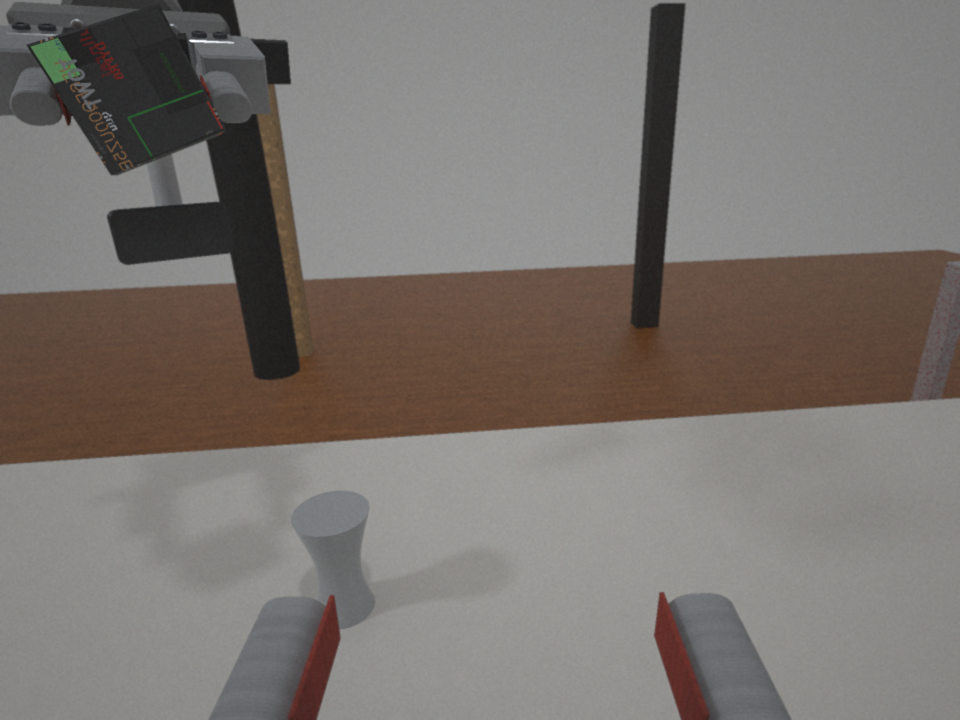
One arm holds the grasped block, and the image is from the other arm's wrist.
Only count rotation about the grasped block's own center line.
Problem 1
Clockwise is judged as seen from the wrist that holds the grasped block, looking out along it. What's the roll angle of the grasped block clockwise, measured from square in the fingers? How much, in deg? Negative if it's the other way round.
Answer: 19.3
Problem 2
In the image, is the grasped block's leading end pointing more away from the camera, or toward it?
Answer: toward
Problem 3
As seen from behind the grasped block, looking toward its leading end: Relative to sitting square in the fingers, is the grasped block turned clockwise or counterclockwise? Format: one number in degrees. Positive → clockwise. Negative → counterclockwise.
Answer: 19.3
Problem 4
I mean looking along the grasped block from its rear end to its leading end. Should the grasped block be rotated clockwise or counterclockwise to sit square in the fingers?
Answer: counterclockwise
